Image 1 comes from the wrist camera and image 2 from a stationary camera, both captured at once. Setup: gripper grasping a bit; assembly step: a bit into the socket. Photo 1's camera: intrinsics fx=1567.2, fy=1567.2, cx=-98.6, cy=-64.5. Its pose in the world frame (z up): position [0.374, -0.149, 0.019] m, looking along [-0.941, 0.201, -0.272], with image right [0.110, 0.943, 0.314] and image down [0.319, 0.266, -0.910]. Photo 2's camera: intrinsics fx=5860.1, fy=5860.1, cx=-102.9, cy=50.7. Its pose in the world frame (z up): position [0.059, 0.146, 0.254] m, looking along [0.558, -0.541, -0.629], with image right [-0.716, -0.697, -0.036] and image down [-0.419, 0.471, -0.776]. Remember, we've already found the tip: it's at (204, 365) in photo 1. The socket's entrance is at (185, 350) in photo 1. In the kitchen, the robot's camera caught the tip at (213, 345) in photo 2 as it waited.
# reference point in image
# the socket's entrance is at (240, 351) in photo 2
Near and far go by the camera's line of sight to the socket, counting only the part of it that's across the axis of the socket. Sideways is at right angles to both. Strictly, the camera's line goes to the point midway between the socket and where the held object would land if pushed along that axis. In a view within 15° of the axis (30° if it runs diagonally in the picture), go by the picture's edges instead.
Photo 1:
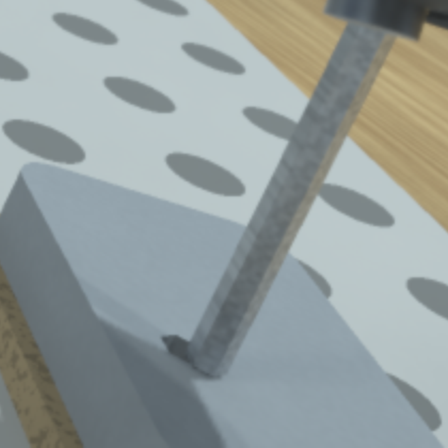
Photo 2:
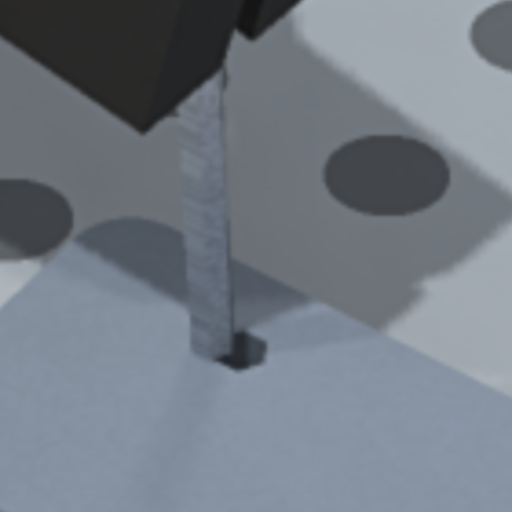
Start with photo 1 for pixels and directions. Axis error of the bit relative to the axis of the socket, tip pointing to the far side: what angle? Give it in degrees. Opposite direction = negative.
2
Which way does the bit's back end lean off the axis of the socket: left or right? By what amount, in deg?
1° left
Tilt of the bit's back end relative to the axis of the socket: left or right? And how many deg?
1° left
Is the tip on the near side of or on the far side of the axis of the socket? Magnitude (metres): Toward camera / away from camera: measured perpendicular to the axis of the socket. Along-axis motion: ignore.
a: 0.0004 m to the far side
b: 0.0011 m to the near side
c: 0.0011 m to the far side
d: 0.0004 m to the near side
b
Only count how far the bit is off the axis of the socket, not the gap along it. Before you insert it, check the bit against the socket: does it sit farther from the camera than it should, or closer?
Closer
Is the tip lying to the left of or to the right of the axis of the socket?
right
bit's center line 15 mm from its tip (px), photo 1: (288, 198)
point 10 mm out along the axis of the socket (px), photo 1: (242, 241)
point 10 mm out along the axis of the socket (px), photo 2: (233, 255)
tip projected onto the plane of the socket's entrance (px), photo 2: (213, 347)
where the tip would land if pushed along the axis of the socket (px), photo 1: (203, 367)
